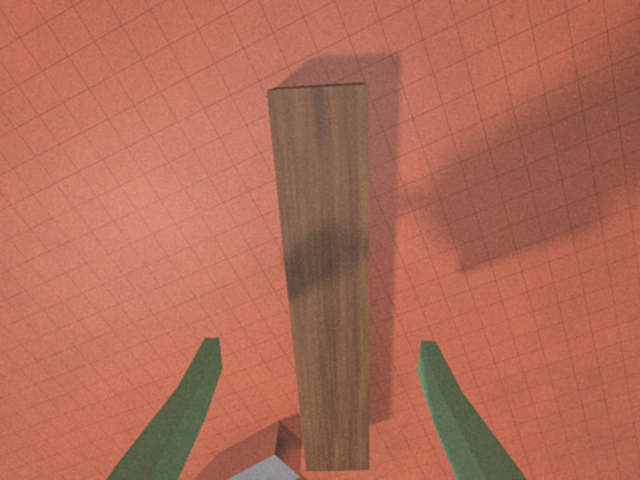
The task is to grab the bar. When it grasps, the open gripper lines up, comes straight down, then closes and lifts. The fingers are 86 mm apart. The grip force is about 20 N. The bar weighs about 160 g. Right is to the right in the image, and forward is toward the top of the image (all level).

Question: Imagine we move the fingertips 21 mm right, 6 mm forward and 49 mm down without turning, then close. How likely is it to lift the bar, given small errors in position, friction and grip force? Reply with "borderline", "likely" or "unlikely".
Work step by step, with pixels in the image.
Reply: Open fingertips: [280, 284] and [438, 286]
Their height above the table: 7 mm
Way in: clear.
The fingers overlap it by 24 mm from their tips.
Width at the pads: 39 mm
Once gripped, the pads press on it head-on.
Weight: about 160 g
Center of mass: [329, 306], 8 mm horizontally from the middle of where it's gripped
The pads can hold that.
Answer: likely

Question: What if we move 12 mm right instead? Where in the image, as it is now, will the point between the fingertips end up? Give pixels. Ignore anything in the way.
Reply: [346, 354]

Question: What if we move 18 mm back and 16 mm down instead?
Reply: [320, 361]
